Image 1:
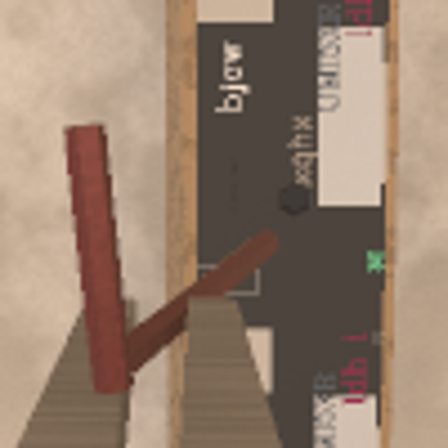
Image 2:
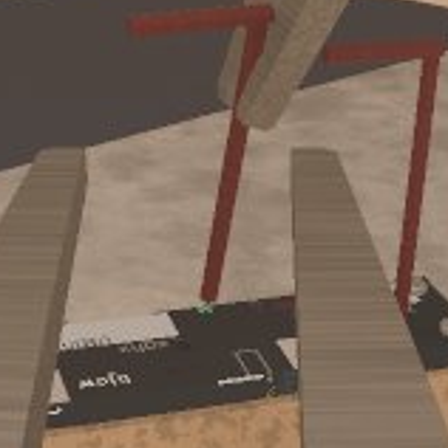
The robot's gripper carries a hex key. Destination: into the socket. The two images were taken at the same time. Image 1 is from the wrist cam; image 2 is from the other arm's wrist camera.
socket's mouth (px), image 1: (295, 200)
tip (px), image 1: (267, 242)
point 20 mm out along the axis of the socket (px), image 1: (301, 219)
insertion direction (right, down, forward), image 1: [-0.02, -0.19, 0.98]
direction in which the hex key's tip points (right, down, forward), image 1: [0.22, -0.20, 0.95]
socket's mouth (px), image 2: (180, 344)
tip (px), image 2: (208, 298)
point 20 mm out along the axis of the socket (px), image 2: (182, 266)
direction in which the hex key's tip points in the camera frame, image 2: [-0.17, 0.81, 0.57]
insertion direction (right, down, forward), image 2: [-0.07, 0.92, 0.38]
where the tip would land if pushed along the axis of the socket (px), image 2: (205, 353)
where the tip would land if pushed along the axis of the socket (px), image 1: (265, 227)
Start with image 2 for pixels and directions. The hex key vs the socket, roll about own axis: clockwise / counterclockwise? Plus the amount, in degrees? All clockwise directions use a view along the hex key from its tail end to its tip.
Can't tell exactly from this view: probably between 7° clockwise and 32° counterclockwise. I'd look again from closer, or from another side.
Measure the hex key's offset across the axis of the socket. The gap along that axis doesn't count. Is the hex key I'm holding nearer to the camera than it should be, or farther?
It's nearer than it should be.
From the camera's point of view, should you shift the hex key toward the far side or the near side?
The far side
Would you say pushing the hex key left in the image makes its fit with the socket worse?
No
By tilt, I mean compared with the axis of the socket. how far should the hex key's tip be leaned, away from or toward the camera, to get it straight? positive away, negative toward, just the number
-13°
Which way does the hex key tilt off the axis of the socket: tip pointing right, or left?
left
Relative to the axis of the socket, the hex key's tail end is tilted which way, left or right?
right
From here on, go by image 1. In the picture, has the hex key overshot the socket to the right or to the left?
It has overshot to the left.
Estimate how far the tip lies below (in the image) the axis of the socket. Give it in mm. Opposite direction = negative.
4
